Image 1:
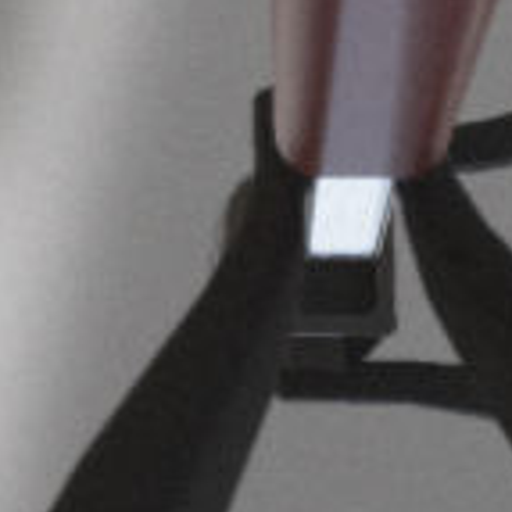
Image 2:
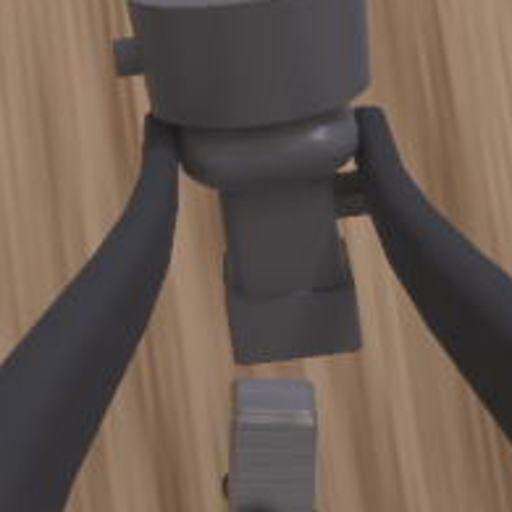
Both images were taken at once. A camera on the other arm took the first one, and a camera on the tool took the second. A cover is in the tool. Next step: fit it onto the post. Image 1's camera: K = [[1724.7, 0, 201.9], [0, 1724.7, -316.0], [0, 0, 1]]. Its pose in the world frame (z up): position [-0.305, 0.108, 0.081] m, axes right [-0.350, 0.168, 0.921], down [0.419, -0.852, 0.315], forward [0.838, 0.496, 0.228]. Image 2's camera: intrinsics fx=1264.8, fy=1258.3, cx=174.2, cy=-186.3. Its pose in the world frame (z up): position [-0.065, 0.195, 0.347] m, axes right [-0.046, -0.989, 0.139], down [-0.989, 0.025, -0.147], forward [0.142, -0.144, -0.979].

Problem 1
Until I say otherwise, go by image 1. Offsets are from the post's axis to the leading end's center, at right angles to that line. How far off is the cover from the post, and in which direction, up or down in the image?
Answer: 2.8 mm down
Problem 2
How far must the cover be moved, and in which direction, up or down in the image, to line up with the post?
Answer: 2.8 mm up
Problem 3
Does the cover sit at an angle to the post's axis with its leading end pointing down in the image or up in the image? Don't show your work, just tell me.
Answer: down
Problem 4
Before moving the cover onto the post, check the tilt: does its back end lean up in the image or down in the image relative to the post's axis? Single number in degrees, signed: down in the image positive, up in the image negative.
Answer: -9
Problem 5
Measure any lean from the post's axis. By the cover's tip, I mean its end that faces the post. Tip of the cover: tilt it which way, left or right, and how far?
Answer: 4° to the left
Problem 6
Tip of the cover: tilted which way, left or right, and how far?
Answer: 4° to the right
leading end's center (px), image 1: [333, 254]
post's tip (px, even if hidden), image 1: [336, 207]
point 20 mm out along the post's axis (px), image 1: [330, 247]
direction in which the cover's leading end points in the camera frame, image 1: [0.05, -0.36, -0.93]
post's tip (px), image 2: [273, 393]
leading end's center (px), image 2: [295, 329]
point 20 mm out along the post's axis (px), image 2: [277, 271]
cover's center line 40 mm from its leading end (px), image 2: [256, 65]
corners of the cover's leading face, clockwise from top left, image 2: [231, 309], [351, 294], [364, 352], [234, 368]
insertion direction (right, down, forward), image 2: [-0.01, 0.97, 0.24]
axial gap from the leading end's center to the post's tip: 10.6 mm
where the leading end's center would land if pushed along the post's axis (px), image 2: [293, 393]
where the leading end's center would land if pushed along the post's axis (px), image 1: [337, 233]
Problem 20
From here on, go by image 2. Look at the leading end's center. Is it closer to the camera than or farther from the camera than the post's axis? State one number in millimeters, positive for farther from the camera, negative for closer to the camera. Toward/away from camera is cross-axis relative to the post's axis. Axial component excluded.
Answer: 0.3
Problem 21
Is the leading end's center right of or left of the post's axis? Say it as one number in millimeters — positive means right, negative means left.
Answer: 2.8
